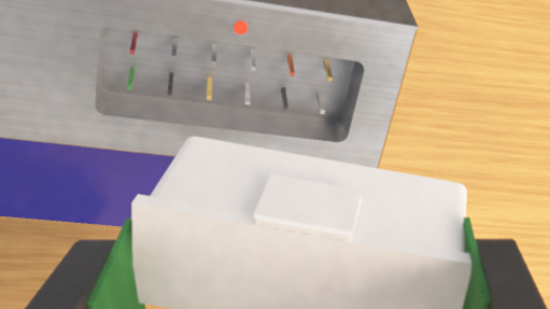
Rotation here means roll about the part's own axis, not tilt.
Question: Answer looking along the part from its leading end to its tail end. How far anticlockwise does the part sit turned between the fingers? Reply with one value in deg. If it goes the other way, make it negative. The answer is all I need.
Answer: 7
